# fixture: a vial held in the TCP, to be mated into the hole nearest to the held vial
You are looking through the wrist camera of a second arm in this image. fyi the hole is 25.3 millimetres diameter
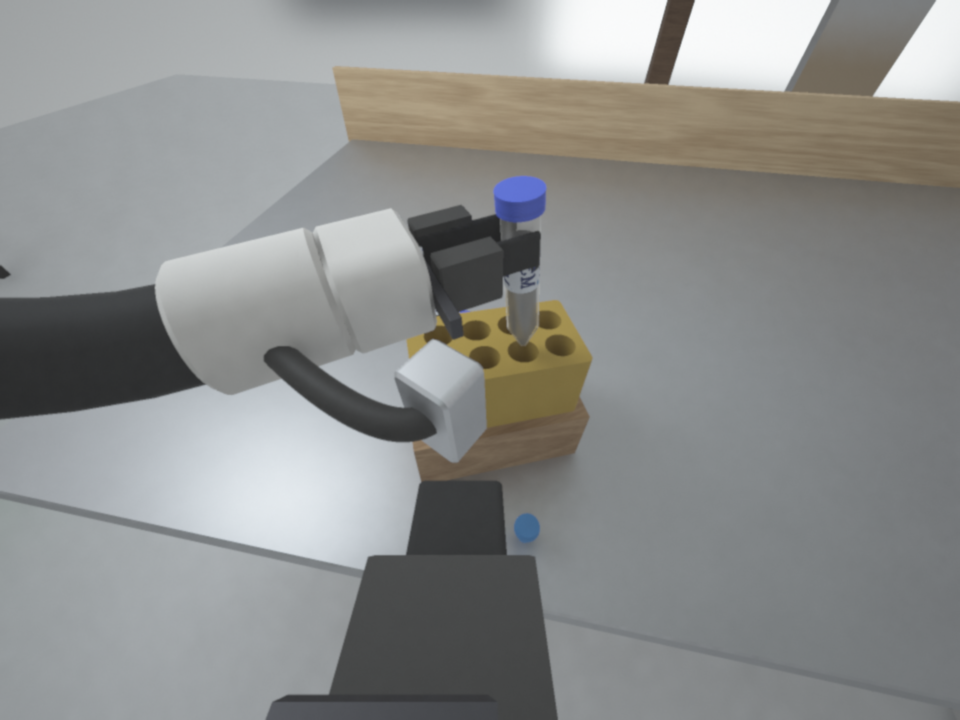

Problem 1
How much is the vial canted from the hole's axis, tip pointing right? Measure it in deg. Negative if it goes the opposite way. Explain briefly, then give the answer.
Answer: Tip at [523, 343]
50 mm back along its center line: [522, 295]
If it were straight, that would be at [530, 293]
The difference has a component of 7.6 px left
At about 1.44 px/mm, that's 7.6 / 1.44 = 5.3 mm
Its rear end leans asin(5.3 / 50) = 6° that way, so its tip points right
So: 6
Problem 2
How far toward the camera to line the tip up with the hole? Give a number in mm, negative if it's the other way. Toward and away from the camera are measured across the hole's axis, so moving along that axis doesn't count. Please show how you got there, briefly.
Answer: Tip at [523, 343], hole at [523, 351]
Gap along the axis ≈ 7.0 mm
Pushed straight in, it lands at [522, 349]
Its miss has a component of 1.4 px away from the camera
Scale that way ≈ 0.89 px/mm
Offset = 1.4 / 0.89 = 1.6 mm
So: 1.6
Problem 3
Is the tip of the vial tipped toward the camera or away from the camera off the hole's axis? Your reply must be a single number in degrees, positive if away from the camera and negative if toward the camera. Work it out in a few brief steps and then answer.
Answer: Tip at [523, 343]
50 mm back along its center line: [522, 295]
If it were straight, that would be at [530, 293]
The difference has a component of 3.1 px toward the camera
At about 0.89 px/mm, that's 3.1 / 0.89 = 3.5 mm
Its rear end leans asin(3.5 / 50) = 4° that way, so its tip points away from the camera
So: 4
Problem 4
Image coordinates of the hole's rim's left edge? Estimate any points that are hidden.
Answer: [507, 348]
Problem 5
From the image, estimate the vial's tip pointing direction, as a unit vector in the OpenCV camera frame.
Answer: [0.10, 0.63, 0.77]
